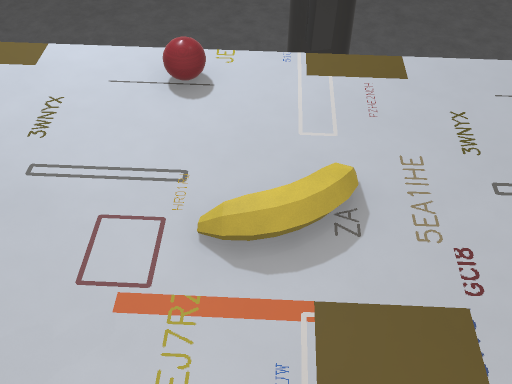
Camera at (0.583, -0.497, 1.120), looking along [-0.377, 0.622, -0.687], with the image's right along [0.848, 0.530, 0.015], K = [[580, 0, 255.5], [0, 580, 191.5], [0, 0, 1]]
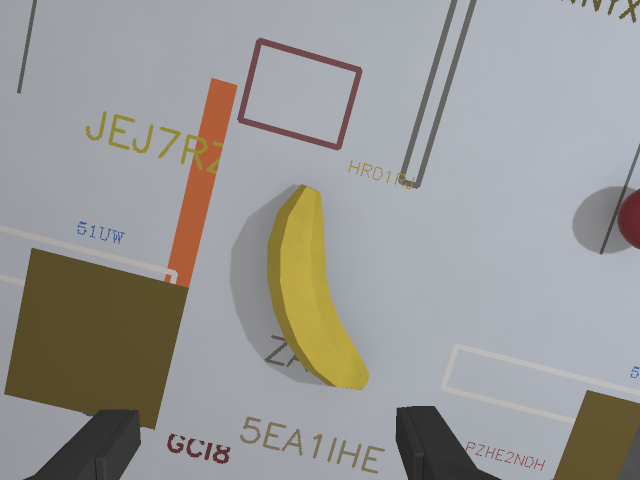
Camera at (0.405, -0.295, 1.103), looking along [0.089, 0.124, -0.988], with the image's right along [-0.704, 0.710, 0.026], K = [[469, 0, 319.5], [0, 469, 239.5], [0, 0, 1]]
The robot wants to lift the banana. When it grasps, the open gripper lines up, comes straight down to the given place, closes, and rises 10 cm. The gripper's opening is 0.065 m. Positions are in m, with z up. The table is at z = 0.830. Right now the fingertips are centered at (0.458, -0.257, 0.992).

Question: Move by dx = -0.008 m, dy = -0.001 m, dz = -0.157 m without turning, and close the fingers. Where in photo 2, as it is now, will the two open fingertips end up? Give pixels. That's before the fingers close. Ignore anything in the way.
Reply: (244, 269) and (355, 269)

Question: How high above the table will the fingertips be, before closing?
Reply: 0.004 m

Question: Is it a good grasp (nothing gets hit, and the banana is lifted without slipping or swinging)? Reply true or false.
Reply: true

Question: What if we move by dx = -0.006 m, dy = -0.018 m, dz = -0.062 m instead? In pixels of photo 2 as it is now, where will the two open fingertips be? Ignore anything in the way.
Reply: (173, 296) and (345, 295)

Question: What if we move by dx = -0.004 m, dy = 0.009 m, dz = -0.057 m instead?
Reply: (218, 353) and (391, 351)
